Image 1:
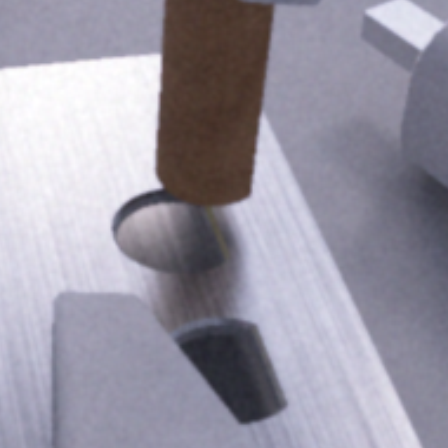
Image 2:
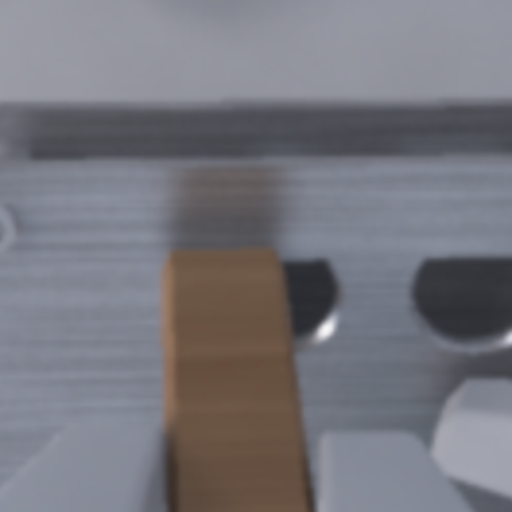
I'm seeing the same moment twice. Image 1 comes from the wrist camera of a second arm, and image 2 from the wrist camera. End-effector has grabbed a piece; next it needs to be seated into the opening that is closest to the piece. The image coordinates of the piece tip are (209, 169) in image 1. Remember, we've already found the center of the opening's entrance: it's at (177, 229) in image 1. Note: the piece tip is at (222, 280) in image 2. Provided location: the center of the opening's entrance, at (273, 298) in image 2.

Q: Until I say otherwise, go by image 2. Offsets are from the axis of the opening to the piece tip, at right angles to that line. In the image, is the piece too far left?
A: Yes
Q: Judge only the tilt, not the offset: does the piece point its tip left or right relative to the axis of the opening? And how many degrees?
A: left, 3°
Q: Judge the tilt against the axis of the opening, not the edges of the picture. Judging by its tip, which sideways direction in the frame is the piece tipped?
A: Left
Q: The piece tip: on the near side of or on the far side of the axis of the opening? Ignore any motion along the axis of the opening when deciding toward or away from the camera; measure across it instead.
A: near side
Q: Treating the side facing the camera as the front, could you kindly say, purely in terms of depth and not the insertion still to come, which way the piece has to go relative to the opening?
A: Toward the back
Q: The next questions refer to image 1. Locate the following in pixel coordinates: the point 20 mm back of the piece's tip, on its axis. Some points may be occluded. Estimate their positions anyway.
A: (224, 9)
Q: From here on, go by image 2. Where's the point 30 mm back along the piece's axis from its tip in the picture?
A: (238, 485)
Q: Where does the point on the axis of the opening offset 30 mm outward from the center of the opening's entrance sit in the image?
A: (279, 498)
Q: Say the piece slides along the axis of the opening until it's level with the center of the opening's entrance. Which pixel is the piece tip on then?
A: (223, 260)
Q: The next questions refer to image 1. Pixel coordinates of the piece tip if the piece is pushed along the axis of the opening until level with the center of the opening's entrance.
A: (207, 195)
